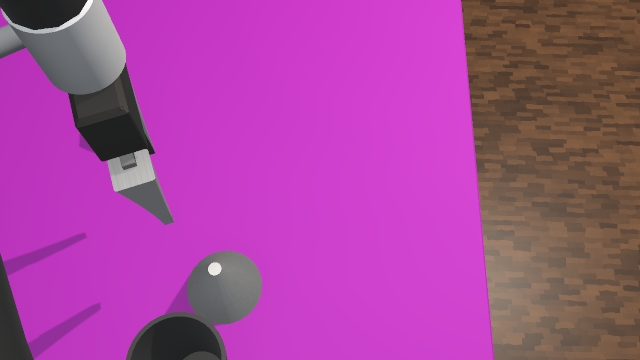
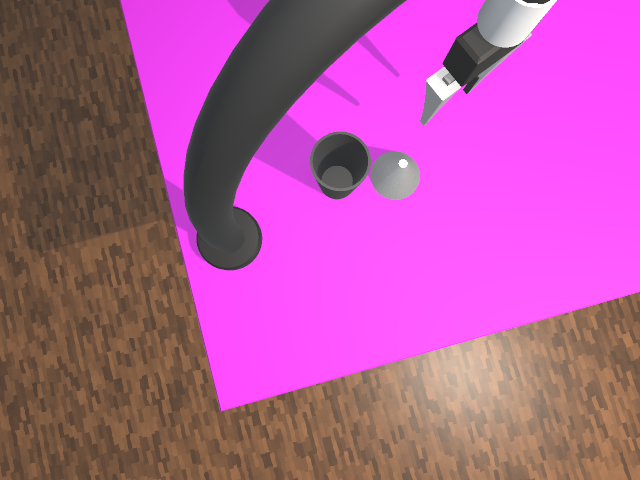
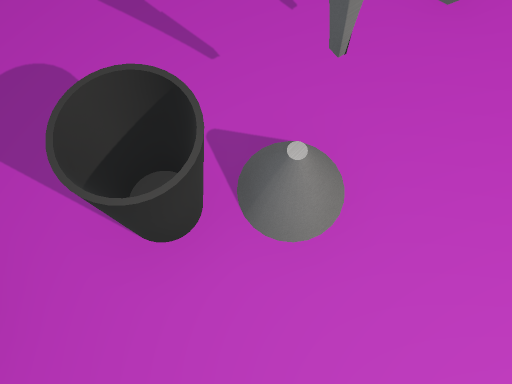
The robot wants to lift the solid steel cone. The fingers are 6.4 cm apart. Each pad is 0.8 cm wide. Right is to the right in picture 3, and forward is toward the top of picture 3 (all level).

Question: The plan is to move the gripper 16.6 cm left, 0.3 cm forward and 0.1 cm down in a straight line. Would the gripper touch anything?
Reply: No
